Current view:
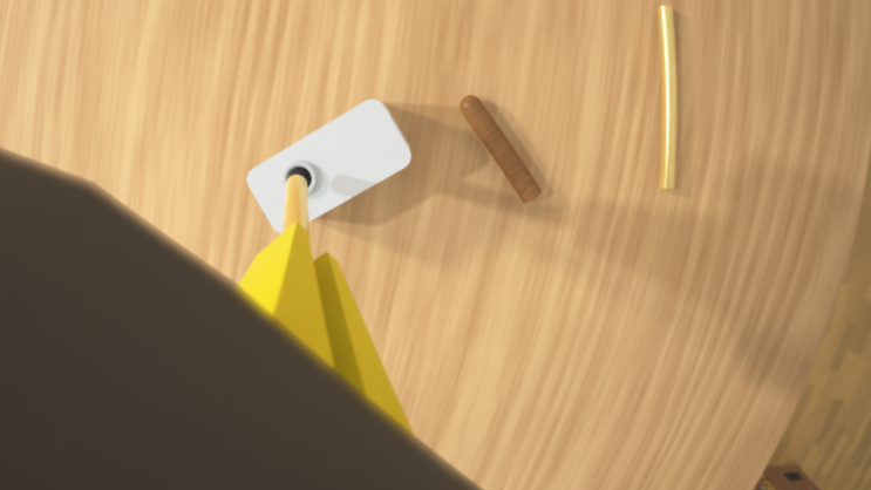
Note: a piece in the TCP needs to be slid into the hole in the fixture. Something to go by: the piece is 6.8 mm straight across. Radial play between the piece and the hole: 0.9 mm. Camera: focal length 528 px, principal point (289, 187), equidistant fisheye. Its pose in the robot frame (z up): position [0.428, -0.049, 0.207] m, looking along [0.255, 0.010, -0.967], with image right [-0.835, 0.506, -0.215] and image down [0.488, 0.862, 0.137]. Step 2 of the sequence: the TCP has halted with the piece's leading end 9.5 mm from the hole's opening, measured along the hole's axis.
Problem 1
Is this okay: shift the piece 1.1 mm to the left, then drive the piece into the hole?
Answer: No. Tilt the piece's tail end 11° to the left and 11° toward the top of the picture, pivoting on its tip. Then make that move, and slide it straight in.

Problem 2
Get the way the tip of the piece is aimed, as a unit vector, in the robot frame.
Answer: [0.06, -0.27, -0.96]

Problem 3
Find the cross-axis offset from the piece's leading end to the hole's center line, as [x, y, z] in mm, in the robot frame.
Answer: [0.7, -1.0, 0.0]

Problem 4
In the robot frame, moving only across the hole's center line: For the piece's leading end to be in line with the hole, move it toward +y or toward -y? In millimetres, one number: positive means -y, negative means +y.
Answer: 1.0

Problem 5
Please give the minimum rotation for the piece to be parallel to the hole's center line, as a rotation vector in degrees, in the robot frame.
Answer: [16, 4, 0]

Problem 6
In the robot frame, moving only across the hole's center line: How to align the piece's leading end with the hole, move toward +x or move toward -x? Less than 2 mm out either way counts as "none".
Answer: none

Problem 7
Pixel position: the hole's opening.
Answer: (299, 178)

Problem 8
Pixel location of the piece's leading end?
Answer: (296, 184)

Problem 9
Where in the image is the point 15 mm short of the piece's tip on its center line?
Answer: (296, 200)

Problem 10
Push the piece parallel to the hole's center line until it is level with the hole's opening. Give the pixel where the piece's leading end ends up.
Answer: (302, 180)
